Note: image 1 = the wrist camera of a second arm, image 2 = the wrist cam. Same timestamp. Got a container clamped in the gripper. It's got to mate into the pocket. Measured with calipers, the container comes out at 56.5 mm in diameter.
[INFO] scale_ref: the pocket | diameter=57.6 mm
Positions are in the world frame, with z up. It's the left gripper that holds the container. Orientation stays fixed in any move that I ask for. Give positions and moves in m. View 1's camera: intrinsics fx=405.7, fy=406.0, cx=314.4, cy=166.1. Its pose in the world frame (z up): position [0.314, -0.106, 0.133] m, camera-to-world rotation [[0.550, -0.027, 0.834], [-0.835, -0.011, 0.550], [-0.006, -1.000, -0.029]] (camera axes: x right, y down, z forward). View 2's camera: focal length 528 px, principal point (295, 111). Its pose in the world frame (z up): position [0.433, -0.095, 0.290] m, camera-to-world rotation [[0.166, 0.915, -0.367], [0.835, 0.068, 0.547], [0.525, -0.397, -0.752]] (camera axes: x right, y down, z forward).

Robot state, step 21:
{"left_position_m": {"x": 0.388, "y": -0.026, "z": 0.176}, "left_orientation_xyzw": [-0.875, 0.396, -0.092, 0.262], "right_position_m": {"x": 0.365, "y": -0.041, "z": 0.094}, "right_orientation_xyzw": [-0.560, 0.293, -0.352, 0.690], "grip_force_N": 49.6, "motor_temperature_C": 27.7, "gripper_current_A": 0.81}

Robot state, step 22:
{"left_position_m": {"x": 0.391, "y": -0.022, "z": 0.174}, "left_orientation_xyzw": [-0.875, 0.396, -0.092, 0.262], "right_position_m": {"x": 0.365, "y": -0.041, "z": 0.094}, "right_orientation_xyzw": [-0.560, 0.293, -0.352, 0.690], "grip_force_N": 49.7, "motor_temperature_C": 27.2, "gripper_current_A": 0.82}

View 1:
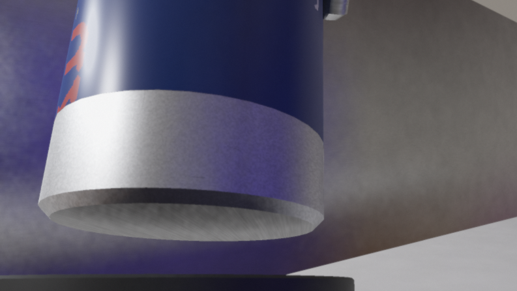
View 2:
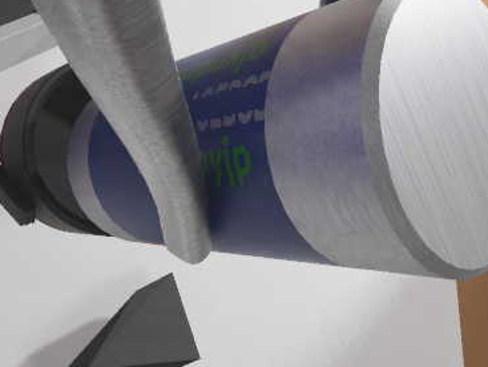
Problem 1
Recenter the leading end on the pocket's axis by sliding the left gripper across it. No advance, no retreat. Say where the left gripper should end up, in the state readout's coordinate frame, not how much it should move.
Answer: {"x": 0.385, "y": -0.027, "z": 0.176}
